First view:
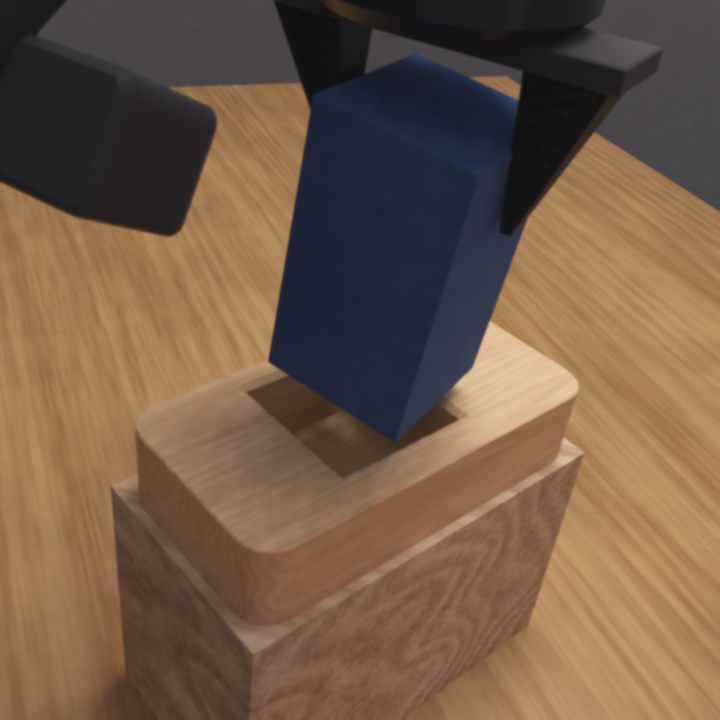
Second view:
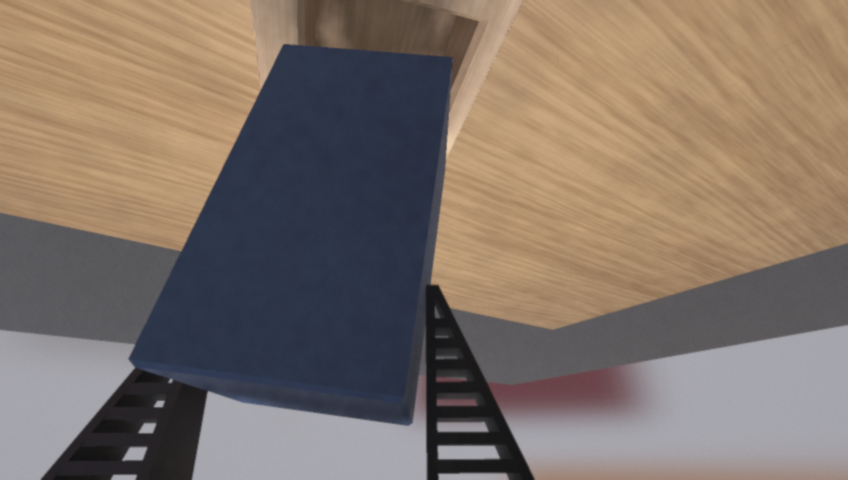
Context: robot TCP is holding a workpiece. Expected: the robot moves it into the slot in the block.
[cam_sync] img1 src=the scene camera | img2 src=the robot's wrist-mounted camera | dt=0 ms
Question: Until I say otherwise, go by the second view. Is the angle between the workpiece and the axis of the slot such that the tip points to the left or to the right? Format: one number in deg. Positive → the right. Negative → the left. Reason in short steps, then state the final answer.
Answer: Tip at (376, 114)
50 mm back along its center line: (340, 251)
If it were straight, that would be at (366, 254)
The difference has a component of 25.5 px to the left
At about 3.92 px/mm, that's 25.5 / 3.92 = 6.5 mm
Its rear end leans asin(6.5 / 50) = 7° that way, so its tip points to the right
Final answer: +7
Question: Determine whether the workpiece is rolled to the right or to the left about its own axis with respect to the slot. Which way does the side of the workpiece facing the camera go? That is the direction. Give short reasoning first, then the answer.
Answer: Across its tip, its midline runs from (309, 108) to (445, 120)
Matched to the slot, that would run from (307, 94) to (442, 134)
So it's rolled about 15° to the left
Final answer: Left
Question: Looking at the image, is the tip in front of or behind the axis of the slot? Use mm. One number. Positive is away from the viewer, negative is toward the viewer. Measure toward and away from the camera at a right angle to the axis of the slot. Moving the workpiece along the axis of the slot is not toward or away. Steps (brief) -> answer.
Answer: The second view: tip at (376, 114), slot at (381, 75)
The first view: tip at (372, 367), slot at (353, 400)
Let g be the gap along the axis, d the offset away from the second view's camera, and s the offset to the right in the second view
s ≈ -0.6 mm
In the second view it looks 11.6 mm out along the axis: 0.63 g + 0.77 d = 11.6
In the first view it looks 4.7 mm across the axis (right is positive): 0.63 d - 0.77 s = 4.7
Solving: g = 10.2 mm, d = 6.7 mm
Final answer: +6.7
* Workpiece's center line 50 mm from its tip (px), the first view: (409, 231)
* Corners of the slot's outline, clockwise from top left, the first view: (246, 387), (361, 341), (460, 414), (343, 473)
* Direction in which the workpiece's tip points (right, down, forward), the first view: [-0.19, 0.75, 0.64]
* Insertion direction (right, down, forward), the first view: [-0.10, 0.82, 0.57]
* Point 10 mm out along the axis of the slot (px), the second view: (380, 98)
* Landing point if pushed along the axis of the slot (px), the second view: (378, 92)
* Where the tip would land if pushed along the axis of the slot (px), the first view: (369, 393)
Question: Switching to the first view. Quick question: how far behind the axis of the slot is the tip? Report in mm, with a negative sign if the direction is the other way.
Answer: +4.8
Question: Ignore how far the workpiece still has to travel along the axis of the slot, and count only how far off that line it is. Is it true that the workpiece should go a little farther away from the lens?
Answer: No
